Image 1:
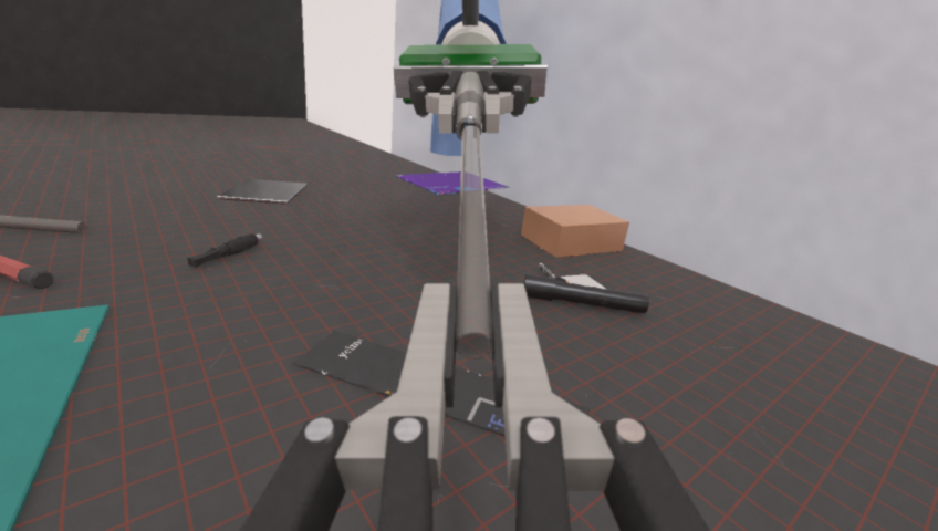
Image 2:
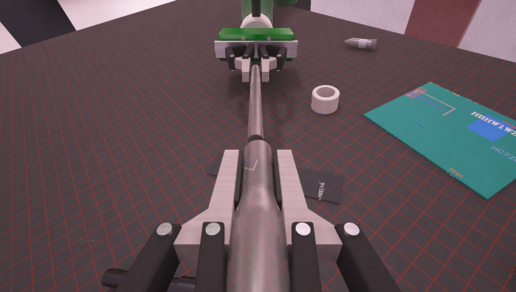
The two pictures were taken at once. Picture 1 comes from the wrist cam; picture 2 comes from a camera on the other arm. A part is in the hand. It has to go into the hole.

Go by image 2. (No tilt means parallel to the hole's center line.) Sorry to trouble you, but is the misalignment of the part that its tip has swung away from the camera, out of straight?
No
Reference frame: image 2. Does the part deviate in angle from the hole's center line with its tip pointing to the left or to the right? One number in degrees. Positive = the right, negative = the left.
0
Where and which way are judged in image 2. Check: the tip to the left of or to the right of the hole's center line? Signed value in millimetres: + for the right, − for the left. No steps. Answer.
-1
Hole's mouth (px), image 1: [468, 130]
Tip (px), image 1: [471, 134]
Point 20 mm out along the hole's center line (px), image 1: [468, 143]
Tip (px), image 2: [255, 141]
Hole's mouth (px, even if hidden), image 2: [257, 150]
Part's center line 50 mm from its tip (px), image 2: [255, 104]
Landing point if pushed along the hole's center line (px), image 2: [255, 149]
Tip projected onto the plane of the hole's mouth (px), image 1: [471, 129]
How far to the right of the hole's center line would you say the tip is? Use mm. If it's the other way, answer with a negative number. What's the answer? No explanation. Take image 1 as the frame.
1
